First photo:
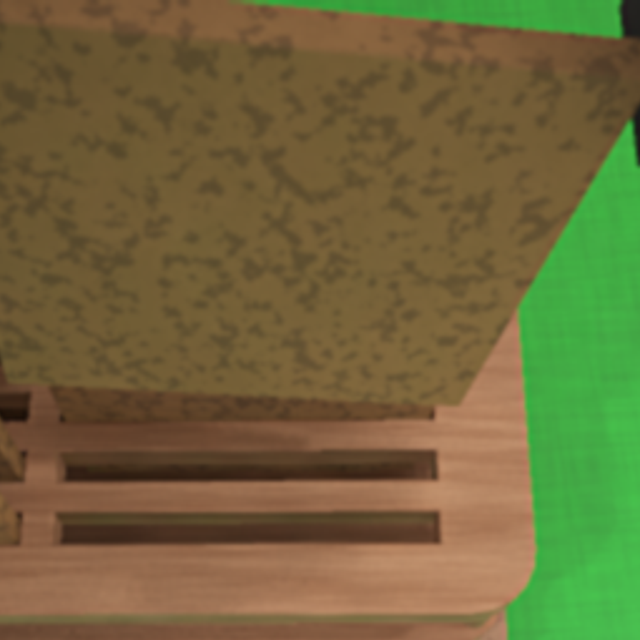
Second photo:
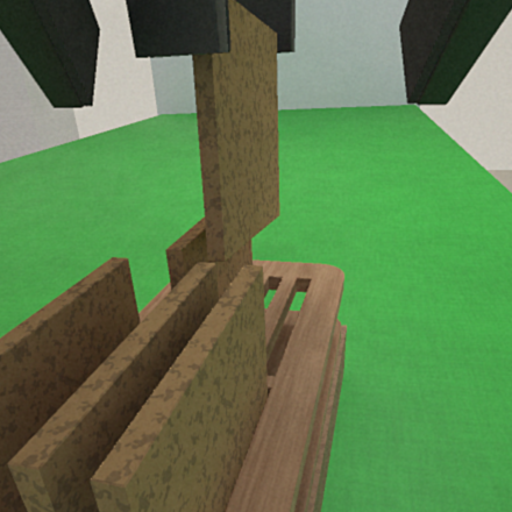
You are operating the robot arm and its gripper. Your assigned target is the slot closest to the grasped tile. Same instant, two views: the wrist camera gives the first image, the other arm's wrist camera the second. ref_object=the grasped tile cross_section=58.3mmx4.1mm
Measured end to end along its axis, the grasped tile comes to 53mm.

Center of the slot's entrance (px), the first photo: (246, 465)
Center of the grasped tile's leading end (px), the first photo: (238, 381)
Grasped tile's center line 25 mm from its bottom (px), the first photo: (256, 257)
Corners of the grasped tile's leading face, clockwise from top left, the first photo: (10, 355), (456, 379), (458, 407), (8, 383)
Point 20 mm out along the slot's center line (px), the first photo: (240, 404)
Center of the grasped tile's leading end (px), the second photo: (250, 234)
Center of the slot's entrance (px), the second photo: (255, 315)
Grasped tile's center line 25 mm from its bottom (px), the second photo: (246, 138)
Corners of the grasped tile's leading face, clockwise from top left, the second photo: (208, 261), (267, 215), (279, 216), (225, 261)
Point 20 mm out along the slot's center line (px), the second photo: (252, 254)
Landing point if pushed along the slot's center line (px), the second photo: (254, 315)
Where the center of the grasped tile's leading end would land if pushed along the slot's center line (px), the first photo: (246, 464)

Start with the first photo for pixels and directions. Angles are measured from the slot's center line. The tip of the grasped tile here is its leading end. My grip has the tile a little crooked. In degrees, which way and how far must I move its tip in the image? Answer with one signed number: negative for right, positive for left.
-7°

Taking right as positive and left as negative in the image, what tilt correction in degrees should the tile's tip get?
7°
